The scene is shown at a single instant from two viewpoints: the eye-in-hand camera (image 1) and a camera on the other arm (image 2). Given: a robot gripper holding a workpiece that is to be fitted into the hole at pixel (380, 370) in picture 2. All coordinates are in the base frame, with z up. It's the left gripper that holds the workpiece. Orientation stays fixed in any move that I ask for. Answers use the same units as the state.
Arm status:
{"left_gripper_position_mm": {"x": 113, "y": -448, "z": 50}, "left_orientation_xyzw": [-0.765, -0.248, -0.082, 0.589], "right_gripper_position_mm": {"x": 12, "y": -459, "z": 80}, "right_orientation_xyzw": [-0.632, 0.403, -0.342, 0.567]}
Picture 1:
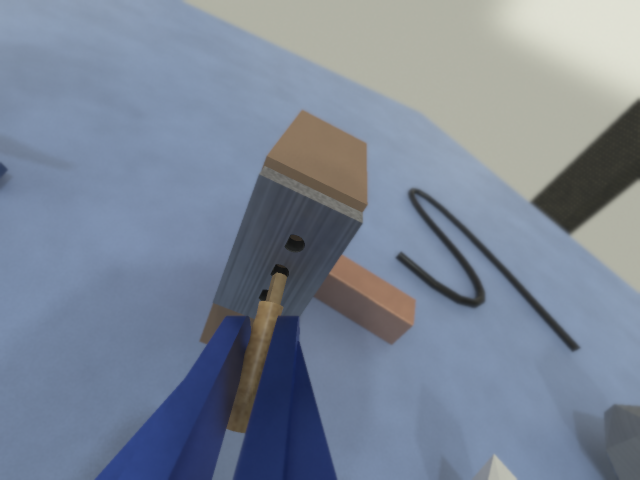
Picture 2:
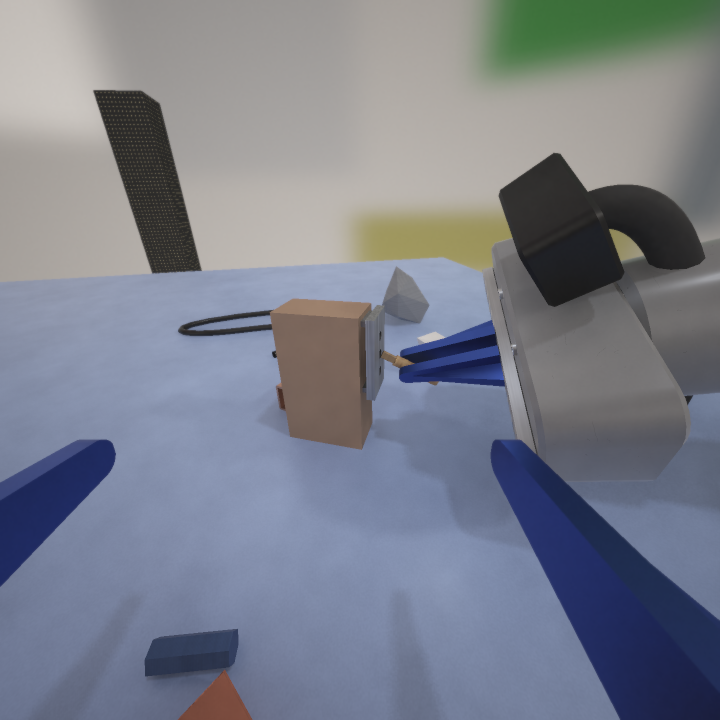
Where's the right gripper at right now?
{"x": 12, "y": -459, "z": 80}
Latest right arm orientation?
[-0.632, 0.403, -0.342, 0.567]
